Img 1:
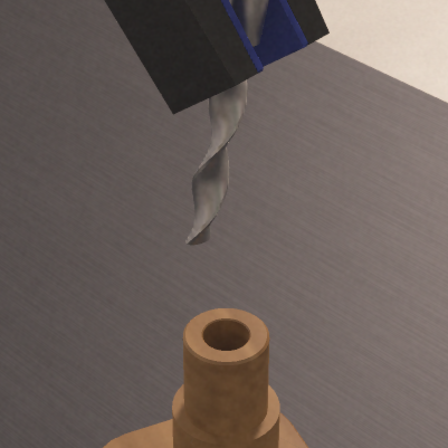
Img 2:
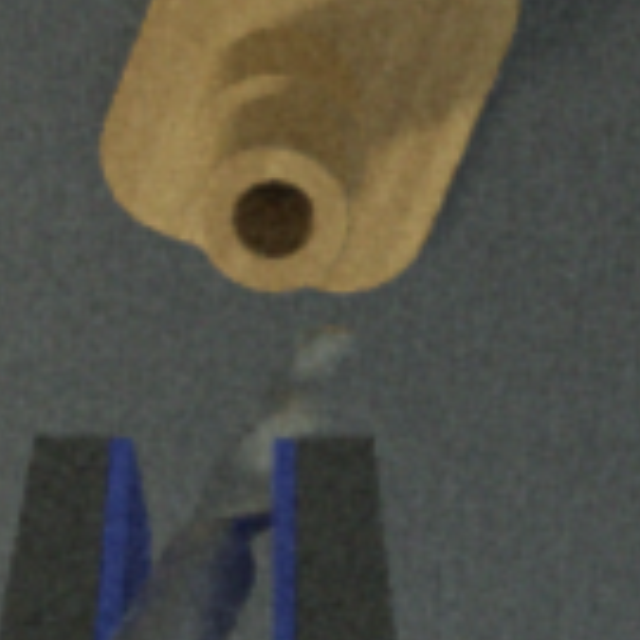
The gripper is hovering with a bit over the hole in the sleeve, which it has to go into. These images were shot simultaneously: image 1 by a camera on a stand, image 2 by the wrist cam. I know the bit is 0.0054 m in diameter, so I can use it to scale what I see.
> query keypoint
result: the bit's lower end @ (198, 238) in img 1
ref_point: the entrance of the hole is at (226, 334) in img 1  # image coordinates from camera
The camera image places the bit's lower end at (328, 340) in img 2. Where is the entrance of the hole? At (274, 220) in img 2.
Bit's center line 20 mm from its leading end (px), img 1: (223, 121)
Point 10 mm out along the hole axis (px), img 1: (226, 286)
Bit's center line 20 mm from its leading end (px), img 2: (265, 459)
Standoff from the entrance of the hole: 20.9 mm
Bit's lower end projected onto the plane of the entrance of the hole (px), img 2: (324, 236)
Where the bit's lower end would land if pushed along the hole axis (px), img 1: (199, 342)

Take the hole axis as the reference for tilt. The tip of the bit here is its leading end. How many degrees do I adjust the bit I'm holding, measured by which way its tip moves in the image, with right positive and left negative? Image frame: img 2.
-13°

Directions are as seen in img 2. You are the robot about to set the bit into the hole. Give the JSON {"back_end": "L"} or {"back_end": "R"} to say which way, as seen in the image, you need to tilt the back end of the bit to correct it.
{"back_end": "R"}

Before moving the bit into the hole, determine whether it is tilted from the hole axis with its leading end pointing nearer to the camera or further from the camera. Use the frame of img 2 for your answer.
Further

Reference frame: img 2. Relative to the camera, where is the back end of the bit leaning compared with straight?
Toward the camera

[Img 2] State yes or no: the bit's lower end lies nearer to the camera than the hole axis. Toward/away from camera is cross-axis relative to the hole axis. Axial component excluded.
No

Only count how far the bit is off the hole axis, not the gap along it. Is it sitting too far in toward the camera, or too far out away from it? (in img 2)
Too far out away from it

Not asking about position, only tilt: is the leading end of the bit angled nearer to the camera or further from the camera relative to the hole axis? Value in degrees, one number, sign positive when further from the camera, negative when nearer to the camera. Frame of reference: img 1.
-7
